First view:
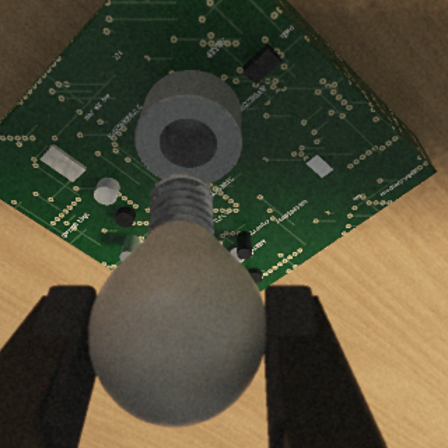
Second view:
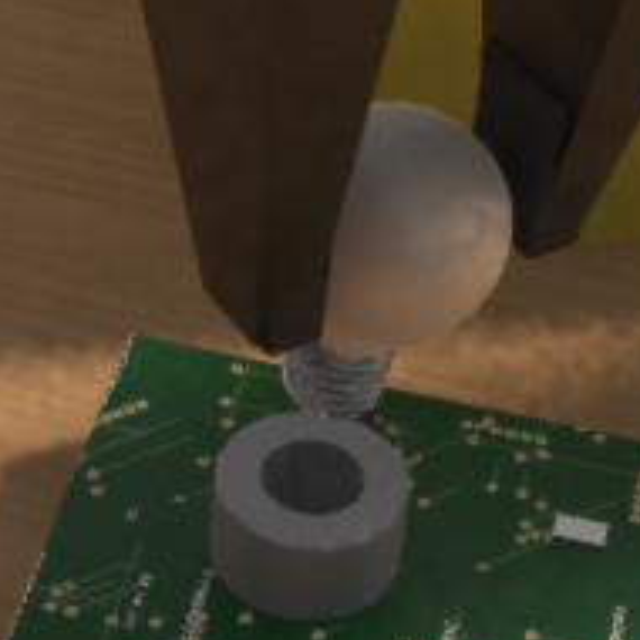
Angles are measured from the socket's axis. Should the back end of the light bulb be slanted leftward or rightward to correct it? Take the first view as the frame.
It should be slanted leftward.
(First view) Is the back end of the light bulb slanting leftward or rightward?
It slants rightward.
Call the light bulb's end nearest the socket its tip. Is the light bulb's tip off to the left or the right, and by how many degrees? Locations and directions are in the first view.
The left, 5.5°
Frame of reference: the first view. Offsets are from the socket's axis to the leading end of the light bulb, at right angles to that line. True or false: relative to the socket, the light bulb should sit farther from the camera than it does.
False
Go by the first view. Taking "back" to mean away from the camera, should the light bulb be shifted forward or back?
forward
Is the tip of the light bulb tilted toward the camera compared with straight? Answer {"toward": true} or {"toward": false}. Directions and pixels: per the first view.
{"toward": true}
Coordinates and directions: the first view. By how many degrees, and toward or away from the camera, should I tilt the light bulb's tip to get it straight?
8.7 degrees, away from the camera.
